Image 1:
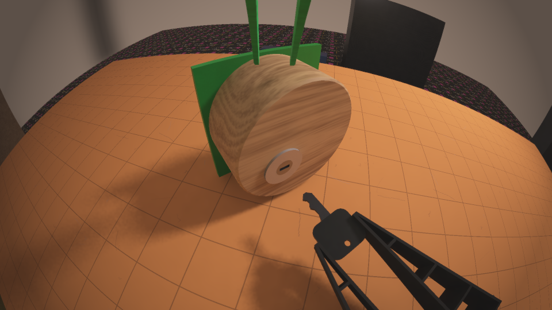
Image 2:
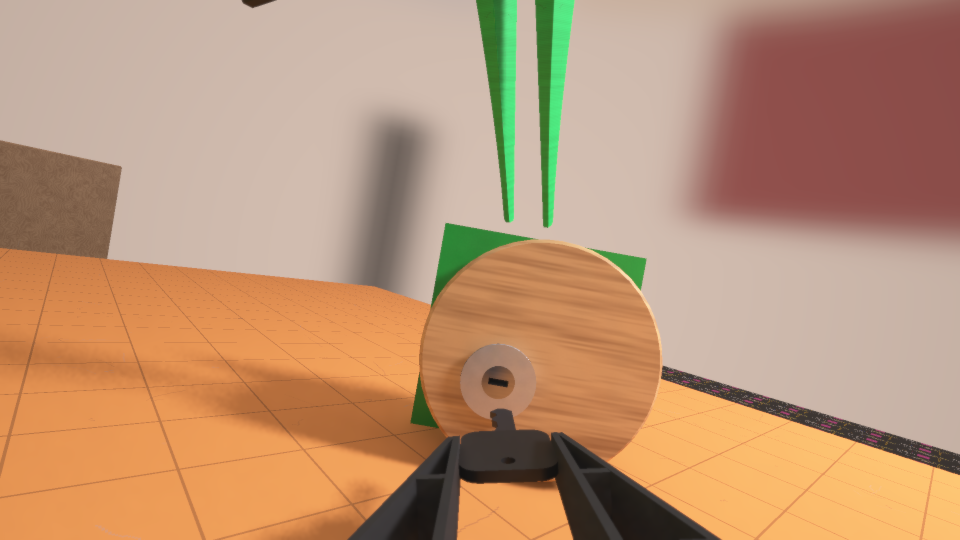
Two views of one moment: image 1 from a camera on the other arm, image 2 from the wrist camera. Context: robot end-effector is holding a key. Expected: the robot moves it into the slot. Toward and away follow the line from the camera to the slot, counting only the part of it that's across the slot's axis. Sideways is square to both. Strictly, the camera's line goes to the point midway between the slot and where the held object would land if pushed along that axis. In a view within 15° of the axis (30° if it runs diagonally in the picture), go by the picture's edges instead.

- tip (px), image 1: (304, 194)
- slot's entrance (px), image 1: (284, 167)
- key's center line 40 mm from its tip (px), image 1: (343, 238)
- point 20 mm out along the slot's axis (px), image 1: (301, 187)
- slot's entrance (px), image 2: (498, 382)
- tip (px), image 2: (500, 411)
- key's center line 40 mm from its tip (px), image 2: (507, 460)
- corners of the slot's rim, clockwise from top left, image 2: (488, 377), (508, 381), (507, 387), (487, 384)
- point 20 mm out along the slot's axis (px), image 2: (500, 397)
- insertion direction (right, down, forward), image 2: [0.00, -0.02, 1.00]
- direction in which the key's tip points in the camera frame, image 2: [0.00, -0.02, 1.00]
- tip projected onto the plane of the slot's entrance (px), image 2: (497, 392)
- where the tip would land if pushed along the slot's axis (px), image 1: (284, 171)
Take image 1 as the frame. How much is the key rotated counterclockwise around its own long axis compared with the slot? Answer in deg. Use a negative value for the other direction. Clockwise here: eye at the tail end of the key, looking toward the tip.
12
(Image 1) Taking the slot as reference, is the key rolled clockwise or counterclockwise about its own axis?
counterclockwise
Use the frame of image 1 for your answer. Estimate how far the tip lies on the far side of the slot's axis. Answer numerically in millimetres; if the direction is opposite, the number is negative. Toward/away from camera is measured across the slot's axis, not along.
4.1
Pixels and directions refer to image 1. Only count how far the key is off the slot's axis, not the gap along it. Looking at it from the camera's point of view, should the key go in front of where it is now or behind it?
front
